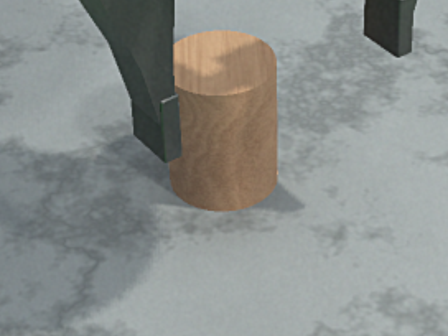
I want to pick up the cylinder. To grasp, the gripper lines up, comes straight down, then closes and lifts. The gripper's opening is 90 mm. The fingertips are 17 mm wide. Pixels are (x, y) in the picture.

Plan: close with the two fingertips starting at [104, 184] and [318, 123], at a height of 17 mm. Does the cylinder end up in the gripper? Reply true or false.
true
